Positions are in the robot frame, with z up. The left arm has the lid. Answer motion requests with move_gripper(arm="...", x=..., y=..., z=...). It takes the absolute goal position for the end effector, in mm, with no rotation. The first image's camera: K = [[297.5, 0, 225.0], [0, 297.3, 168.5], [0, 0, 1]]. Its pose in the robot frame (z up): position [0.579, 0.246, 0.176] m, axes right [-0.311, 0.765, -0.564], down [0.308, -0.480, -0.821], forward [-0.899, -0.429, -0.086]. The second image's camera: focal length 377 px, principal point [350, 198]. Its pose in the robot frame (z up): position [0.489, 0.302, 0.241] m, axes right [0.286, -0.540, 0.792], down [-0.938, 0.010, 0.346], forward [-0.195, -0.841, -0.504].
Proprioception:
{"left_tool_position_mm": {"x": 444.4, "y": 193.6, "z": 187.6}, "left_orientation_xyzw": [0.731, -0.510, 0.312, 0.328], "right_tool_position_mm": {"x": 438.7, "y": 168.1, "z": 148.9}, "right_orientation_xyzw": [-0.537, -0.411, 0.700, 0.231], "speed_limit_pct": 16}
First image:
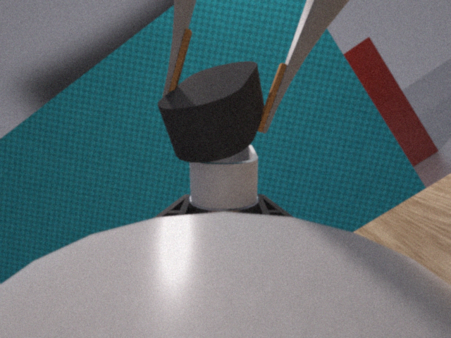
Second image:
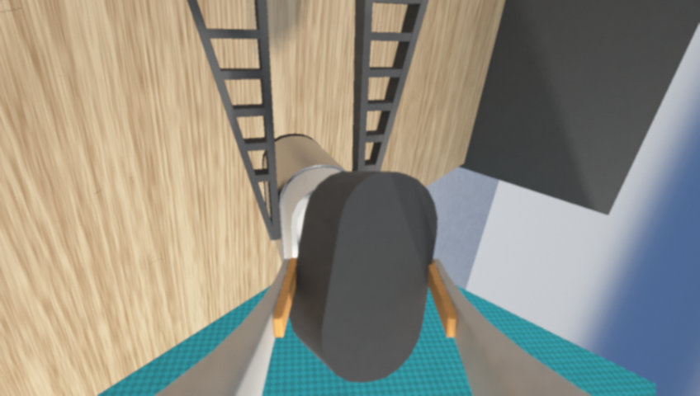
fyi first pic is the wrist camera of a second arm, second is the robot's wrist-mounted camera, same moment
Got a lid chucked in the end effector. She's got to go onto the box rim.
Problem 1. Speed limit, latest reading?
16%
